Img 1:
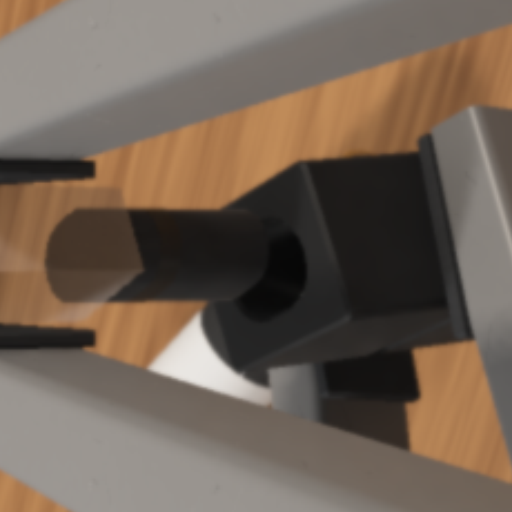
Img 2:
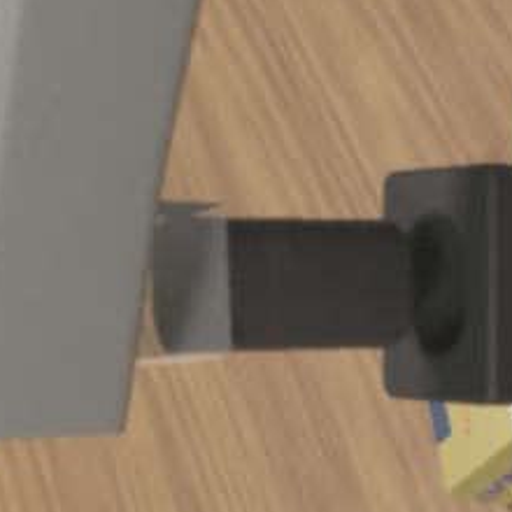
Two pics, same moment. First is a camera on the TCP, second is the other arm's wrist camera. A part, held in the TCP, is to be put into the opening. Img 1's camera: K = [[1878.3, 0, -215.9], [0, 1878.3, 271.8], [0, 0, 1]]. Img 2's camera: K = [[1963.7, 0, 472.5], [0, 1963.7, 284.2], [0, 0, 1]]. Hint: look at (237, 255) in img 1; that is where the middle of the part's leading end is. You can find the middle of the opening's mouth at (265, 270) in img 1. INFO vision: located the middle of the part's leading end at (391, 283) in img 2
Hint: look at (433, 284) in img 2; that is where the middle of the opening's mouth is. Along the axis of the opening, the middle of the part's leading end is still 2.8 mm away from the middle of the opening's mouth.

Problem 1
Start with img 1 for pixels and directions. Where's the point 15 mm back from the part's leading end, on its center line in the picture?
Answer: (103, 255)

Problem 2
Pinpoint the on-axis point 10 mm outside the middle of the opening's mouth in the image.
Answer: (180, 279)

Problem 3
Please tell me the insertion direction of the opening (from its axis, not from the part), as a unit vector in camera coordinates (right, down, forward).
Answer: [0.90, -0.09, 0.43]

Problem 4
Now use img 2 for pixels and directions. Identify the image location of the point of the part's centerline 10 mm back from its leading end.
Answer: (272, 284)

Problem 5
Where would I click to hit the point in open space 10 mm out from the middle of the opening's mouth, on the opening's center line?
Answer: (321, 284)

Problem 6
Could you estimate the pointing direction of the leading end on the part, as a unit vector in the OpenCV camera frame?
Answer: [0.87, 0.00, 0.49]

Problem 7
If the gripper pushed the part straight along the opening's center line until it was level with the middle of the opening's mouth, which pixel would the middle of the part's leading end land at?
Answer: (421, 283)

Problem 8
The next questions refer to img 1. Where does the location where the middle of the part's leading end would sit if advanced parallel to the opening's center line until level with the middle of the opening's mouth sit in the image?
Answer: (260, 253)

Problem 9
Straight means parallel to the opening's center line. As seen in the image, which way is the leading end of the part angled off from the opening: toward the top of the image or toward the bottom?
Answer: bottom

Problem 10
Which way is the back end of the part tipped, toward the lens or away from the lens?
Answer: Away from the lens

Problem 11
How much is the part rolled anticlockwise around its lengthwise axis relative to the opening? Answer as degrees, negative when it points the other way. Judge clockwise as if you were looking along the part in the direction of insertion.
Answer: 6.3

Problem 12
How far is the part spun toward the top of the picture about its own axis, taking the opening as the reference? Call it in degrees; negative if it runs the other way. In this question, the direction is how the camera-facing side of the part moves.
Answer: 6.3

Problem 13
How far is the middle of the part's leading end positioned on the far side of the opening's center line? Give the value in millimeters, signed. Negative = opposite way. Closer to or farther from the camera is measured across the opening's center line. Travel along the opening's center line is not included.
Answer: 0.4

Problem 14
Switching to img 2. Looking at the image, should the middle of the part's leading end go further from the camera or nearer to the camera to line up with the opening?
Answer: Nearer

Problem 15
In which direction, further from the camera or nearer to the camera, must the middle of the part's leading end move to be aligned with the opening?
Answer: Nearer

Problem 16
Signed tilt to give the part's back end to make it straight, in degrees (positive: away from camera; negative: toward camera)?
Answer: -5.1°

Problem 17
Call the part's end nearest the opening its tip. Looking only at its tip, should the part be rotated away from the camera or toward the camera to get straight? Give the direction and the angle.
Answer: Away from the camera, 5.1°
